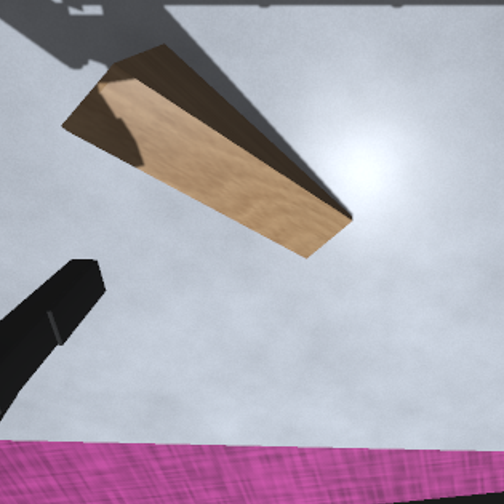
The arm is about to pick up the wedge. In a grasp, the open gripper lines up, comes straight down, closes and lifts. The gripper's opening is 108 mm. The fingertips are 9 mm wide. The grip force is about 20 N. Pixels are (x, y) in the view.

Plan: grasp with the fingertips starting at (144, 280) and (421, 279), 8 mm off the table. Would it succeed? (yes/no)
no
